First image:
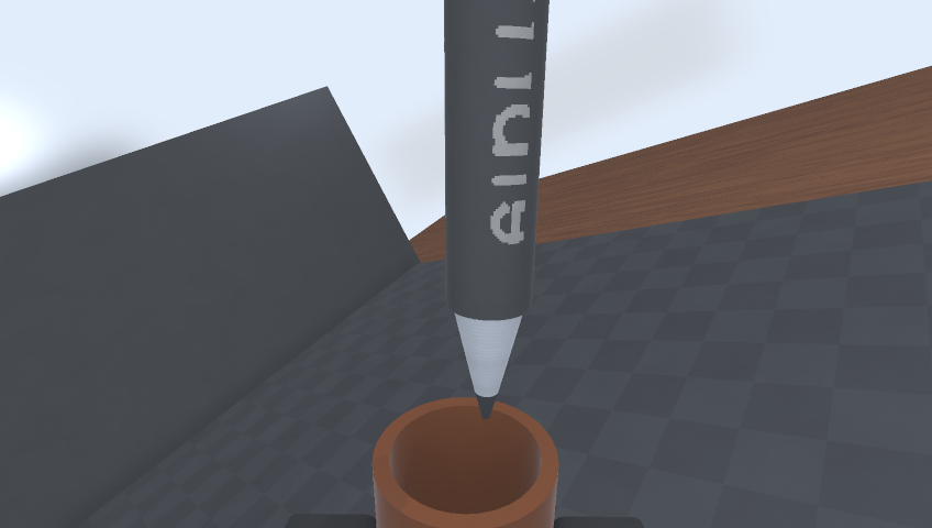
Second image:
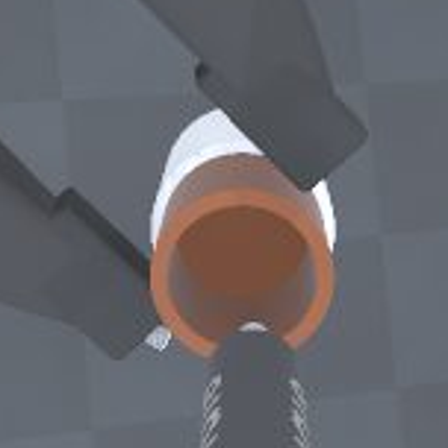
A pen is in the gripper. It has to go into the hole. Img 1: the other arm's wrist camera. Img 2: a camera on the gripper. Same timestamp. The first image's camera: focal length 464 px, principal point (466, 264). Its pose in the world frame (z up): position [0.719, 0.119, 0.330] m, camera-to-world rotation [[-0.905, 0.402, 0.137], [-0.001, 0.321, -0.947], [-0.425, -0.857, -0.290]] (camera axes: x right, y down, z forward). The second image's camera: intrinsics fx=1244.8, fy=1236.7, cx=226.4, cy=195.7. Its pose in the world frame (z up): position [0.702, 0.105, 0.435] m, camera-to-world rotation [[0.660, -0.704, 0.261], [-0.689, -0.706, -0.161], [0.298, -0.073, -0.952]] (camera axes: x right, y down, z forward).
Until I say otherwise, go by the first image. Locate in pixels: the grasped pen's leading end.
(485, 416)
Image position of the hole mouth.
(465, 451)
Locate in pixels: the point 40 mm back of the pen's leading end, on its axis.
(494, 80)
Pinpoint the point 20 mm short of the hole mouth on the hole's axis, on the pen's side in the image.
(466, 296)
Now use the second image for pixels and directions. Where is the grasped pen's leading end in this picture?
(253, 323)
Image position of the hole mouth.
(242, 278)
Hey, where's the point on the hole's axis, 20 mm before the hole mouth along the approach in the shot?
(241, 336)
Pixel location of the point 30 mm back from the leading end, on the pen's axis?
(254, 428)
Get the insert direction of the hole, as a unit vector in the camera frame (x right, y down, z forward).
[0.02, -0.24, 0.97]
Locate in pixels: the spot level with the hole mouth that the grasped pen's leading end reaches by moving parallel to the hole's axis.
(253, 319)
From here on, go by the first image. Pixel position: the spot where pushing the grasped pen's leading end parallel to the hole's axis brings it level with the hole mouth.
(485, 426)
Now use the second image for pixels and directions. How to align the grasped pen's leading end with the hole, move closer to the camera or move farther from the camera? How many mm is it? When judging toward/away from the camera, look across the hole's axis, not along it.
closer, 5.2 mm
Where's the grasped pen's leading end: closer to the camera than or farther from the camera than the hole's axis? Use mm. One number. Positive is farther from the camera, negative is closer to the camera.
5.2
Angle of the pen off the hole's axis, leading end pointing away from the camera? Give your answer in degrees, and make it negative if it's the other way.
0
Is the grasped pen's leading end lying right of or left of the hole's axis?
right
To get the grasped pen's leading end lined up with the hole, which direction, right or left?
left
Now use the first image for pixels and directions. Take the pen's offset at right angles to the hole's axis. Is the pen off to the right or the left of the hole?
It's off to the right.
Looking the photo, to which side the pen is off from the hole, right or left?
Right
